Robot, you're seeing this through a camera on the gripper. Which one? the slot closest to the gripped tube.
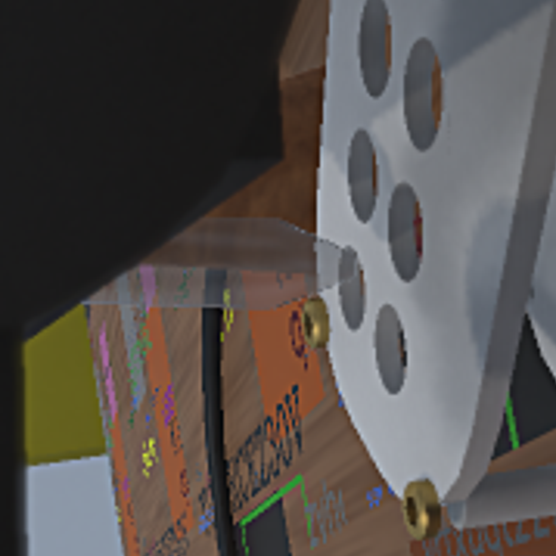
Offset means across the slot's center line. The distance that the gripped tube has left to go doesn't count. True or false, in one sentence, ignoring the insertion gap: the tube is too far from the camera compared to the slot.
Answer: False, it is not too far from the camera.

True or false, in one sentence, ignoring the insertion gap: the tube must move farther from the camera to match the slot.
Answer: True, it must move farther from the camera.

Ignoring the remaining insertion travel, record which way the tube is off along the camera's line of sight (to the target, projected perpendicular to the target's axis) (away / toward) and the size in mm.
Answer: Toward, 1.2 mm

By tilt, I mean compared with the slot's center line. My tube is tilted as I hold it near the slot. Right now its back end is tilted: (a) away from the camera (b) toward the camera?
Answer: a

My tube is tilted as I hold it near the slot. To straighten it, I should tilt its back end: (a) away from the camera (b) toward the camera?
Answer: b

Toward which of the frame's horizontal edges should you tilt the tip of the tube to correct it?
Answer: Toward the top edge

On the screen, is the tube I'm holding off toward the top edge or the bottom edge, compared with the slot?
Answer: bottom

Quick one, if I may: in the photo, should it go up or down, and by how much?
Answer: Up, 2.4 mm
